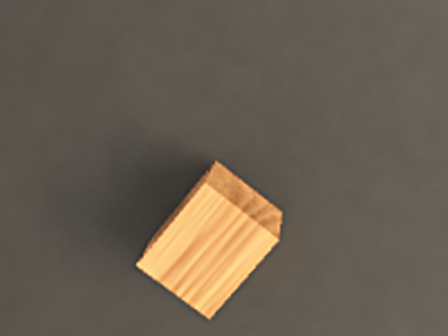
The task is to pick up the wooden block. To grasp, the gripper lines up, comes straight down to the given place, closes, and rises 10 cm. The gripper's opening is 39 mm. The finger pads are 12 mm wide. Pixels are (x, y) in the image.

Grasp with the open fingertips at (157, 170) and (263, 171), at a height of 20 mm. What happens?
It slips out as the fingers close.
